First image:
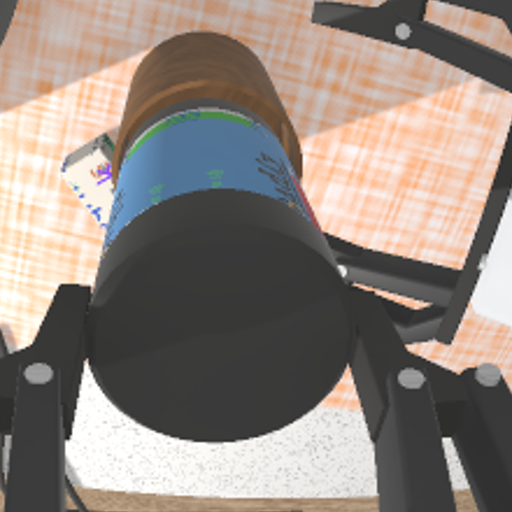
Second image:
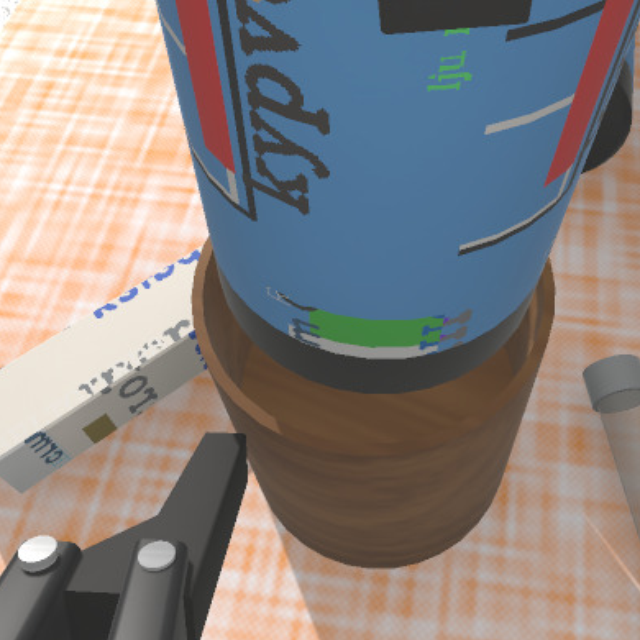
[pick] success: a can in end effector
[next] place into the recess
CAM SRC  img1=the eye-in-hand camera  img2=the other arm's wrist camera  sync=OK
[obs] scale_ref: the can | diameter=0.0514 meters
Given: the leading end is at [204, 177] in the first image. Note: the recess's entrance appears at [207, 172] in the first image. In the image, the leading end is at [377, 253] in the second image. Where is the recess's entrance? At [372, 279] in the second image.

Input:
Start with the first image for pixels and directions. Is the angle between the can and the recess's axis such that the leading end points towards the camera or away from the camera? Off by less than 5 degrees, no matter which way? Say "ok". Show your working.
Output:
Leading end at [204, 177]
50 mm back along its center line: [212, 253]
If it were straight, that would be at [211, 264]
The difference has a component of 10.1 px towards the camera
At about 3.54 px/mm, that's 10.1 / 3.54 = 2.9 mm
Its back end leans asin(2.9 / 50) = 3° that way, so its leading end points away from the camera
Answer: ok
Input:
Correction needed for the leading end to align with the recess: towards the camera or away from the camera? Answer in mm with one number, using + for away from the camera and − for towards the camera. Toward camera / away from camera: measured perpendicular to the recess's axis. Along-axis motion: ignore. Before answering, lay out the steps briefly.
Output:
The first image: leading end at [204, 177], recess at [207, 172]
The second image: leading end at [377, 253], recess at [372, 279]
Let g be the gap along the axis, d the offset away from the first image's camera, and s the offset to the right in the first image
s ≈ -1.2 mm
In the first image it looks 1.2 mm out along the axis: 0.41 g + 0.91 d + 0.01 s = 1.2
In the second image it looks 4.2 mm out along the axis: 0.53 g - 0.13 d - 0.84 s = 4.2
Solving: g = 5.7 mm, d = -1.2 mm
Answer: 1.2
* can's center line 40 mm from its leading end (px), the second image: [390, 73]
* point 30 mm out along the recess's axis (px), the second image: [367, 164]
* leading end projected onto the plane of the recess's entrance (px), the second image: [378, 271]
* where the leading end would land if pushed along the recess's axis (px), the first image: [203, 169]
